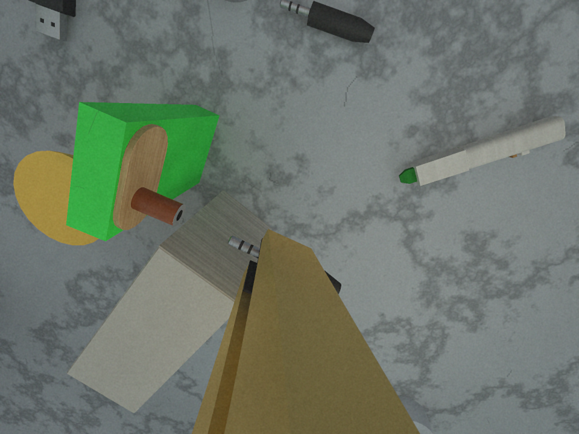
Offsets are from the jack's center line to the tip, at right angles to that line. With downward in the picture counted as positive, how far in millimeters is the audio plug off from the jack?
+0.9 mm

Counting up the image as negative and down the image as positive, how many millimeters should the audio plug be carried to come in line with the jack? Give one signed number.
-0.9 mm

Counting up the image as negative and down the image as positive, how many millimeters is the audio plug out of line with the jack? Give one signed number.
+0.9 mm

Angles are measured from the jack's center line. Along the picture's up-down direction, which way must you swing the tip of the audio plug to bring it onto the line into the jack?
Downward

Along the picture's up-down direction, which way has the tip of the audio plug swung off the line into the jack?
Upward
